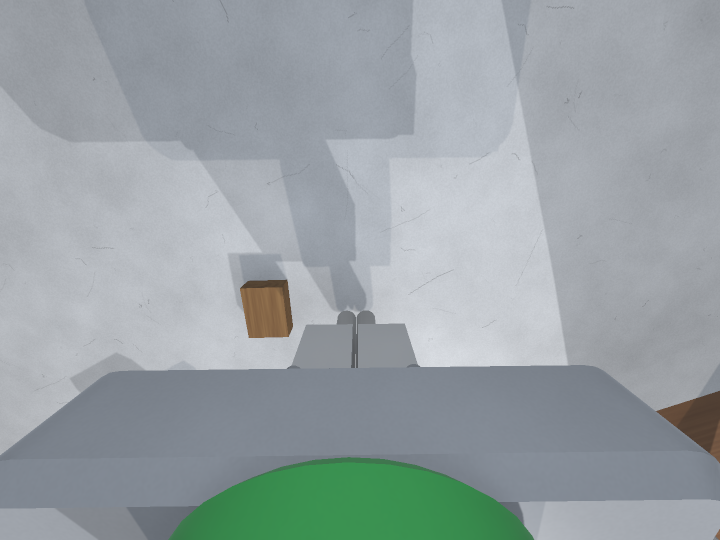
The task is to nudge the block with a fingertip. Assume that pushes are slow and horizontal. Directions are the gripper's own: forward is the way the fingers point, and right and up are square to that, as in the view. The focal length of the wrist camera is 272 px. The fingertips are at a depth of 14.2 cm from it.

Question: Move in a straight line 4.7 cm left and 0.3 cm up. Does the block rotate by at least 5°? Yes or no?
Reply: Yes

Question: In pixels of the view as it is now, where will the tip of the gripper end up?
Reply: (265, 318)

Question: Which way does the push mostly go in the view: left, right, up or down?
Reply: left

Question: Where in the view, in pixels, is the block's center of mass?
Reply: (268, 308)

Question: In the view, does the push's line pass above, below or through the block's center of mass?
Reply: Below it

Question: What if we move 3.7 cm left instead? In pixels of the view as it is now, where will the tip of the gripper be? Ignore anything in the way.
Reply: (284, 322)
